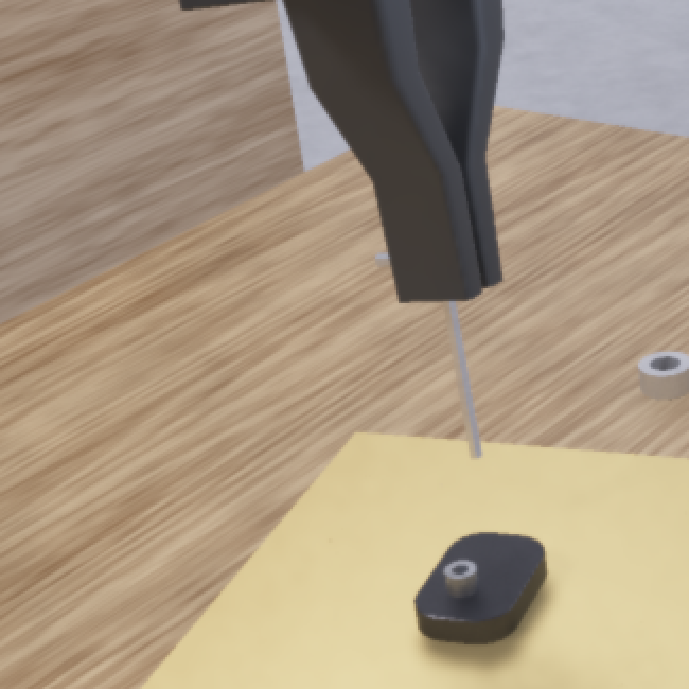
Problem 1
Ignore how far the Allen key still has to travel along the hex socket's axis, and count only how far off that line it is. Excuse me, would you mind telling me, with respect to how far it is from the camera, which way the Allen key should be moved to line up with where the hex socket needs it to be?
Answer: Nearer the camera
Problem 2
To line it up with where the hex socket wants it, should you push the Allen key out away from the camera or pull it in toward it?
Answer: Pull in
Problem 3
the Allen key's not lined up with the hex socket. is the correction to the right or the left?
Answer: to the left
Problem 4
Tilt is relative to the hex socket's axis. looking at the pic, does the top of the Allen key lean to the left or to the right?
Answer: left
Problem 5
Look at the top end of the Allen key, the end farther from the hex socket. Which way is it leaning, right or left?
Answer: Left
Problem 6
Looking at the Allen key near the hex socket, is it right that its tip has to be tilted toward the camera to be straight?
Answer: No
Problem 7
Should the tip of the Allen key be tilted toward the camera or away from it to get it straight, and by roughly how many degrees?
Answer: Away from the camera, 11°
